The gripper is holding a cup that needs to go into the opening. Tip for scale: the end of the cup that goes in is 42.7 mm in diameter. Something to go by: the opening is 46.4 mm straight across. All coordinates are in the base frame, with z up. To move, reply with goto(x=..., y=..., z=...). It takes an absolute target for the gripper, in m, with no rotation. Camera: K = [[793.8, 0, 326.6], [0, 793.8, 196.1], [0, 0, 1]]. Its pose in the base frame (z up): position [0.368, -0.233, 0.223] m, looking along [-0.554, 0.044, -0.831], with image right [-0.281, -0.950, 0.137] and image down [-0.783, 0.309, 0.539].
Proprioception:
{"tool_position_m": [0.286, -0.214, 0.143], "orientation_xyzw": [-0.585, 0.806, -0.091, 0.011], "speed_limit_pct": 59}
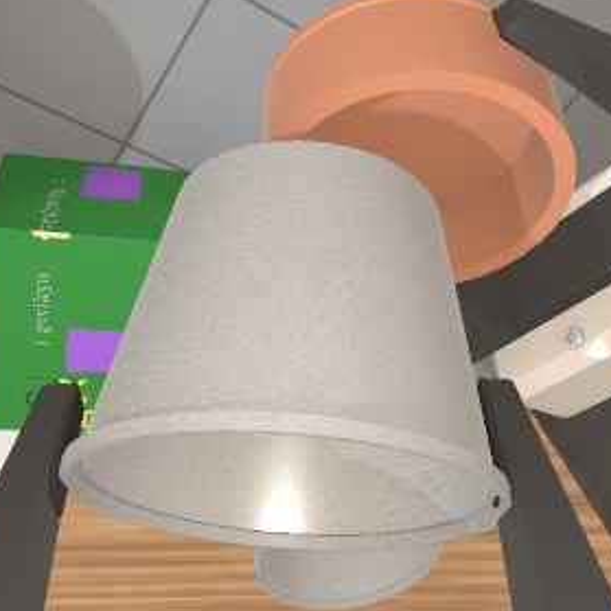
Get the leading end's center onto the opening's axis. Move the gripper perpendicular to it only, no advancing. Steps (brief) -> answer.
Now at [0.286, -0.214, 0.143]
Move by [-0.005, -0.017, 0.002]
x: 0.286 - 0.005 = 0.281
y: -0.214 - 0.017 = -0.231
z: 0.143 + 0.002 = 0.145
=> goto(x=0.281, y=-0.231, z=0.145)
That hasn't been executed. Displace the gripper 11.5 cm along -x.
goto(x=0.171, y=-0.214, z=0.143)
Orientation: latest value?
[-0.585, 0.806, -0.091, 0.011]
